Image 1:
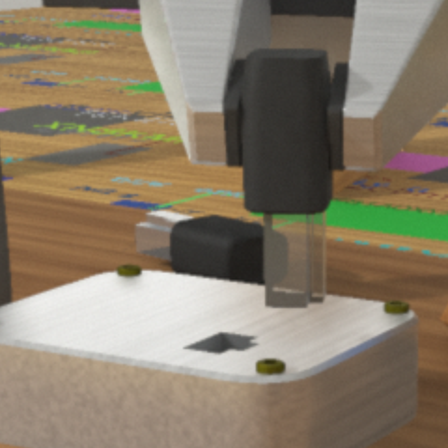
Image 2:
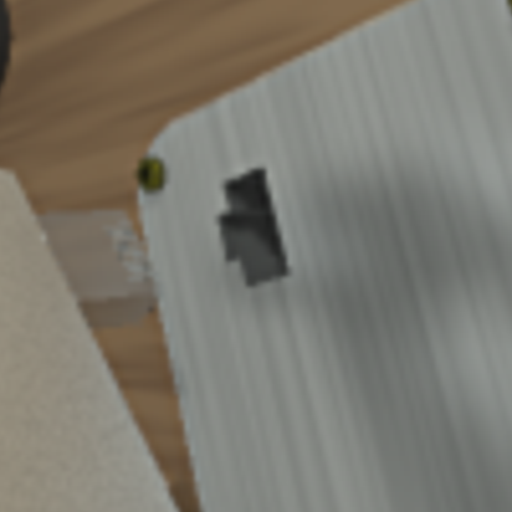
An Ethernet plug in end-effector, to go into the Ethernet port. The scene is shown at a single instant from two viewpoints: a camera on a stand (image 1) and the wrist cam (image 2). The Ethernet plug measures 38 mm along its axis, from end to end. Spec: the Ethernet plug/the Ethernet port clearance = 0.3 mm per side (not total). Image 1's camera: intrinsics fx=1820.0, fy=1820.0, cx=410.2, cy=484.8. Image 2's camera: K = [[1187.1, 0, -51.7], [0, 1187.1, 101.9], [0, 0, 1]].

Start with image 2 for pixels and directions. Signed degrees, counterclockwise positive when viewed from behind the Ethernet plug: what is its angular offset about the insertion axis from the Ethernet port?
+23
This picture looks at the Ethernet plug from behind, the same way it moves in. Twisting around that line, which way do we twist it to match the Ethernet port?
Clockwise.
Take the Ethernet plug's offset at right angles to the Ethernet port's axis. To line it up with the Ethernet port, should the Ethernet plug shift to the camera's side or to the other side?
the camera's side
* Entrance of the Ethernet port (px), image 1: (220, 342)
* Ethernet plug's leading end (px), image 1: (290, 299)
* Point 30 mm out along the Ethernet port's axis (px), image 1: (218, 157)
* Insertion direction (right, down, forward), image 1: [-0.02, 0.94, 0.33]
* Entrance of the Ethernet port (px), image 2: (255, 227)
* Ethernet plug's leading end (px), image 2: (132, 266)
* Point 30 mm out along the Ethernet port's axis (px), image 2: (24, 244)
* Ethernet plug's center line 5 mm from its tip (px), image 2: (97, 269)
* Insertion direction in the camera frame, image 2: [0.88, -0.01, 0.47]
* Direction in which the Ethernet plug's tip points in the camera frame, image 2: [0.88, 0.00, 0.48]
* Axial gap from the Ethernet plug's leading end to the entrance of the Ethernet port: 8 mm
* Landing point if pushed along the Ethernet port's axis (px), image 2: (189, 261)
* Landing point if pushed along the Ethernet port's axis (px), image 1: (290, 351)
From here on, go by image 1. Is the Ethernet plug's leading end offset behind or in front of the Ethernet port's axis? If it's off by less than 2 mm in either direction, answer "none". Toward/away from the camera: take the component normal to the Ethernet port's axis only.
In front
